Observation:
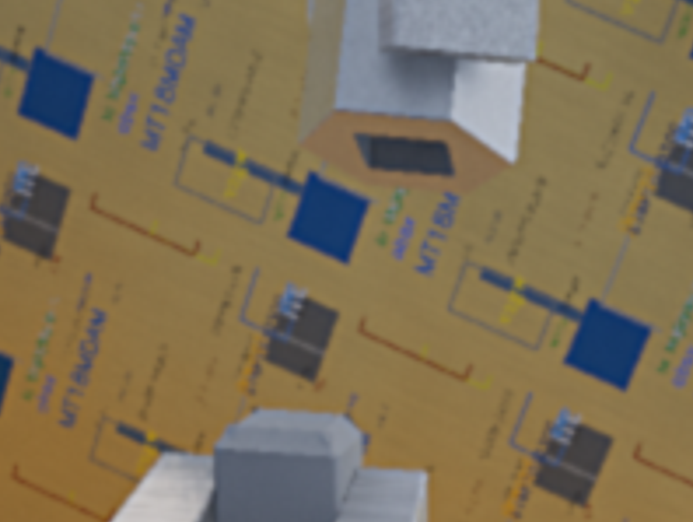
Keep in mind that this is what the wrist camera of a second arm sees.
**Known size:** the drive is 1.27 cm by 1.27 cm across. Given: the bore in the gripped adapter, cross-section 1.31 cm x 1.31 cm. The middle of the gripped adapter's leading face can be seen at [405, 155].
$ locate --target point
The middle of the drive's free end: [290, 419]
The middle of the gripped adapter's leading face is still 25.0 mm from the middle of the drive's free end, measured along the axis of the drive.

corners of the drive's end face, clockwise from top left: [225, 426], [253, 406], [351, 413], [330, 434]
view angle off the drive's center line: 78°
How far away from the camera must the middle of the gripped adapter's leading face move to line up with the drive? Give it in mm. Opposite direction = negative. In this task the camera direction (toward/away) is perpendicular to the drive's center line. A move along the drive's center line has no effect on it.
-64.6
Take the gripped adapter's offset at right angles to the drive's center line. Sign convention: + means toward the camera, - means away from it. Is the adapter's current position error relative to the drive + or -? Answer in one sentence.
The error is -.
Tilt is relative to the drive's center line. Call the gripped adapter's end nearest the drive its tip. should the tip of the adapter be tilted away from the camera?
yes
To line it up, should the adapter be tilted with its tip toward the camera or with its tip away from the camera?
Tilt it 22° with its tip away from the camera.
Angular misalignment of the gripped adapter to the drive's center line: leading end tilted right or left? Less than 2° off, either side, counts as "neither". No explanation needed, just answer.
left
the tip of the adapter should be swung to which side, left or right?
right
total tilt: 23°
